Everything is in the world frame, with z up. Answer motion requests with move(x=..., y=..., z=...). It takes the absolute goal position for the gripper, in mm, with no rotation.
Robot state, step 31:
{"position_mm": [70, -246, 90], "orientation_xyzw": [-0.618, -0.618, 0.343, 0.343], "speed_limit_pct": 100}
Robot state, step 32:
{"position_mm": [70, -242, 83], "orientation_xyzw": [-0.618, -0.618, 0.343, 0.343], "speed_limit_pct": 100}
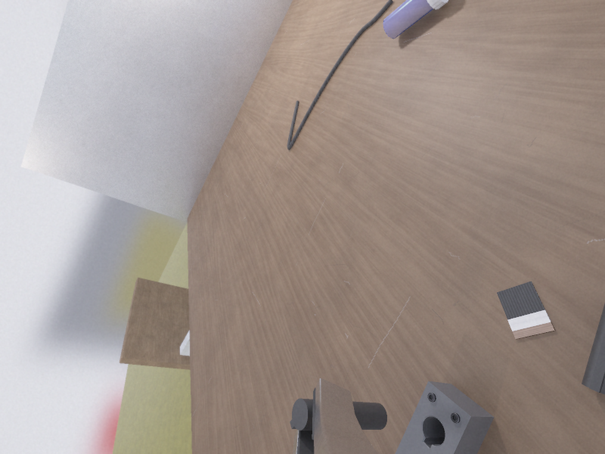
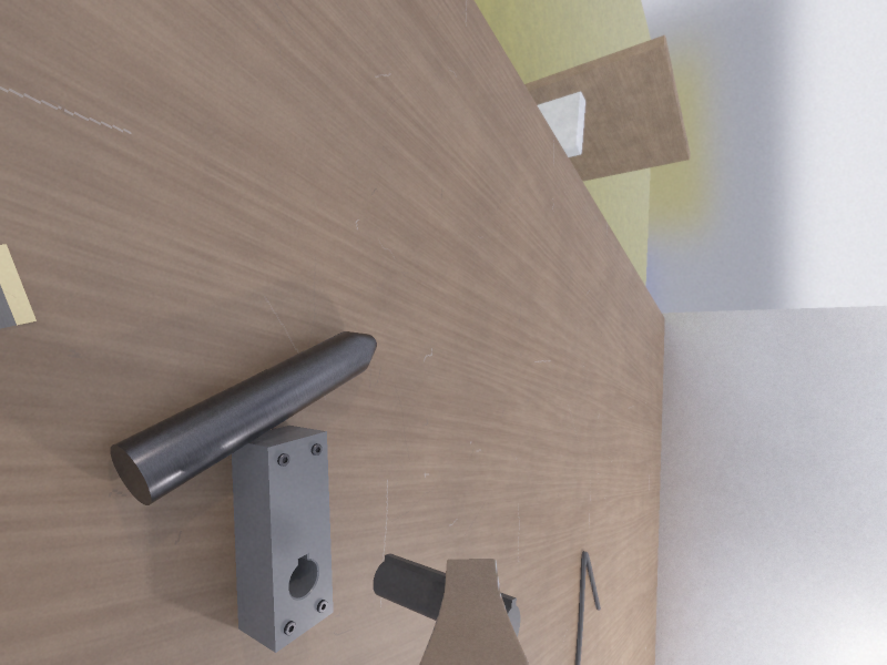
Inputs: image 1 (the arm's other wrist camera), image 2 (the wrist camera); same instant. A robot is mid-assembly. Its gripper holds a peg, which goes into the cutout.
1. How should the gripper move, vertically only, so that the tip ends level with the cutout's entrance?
move(x=70, y=-242, z=56)
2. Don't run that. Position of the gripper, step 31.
[70, -246, 90]
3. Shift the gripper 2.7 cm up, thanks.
move(x=70, y=-242, z=110)
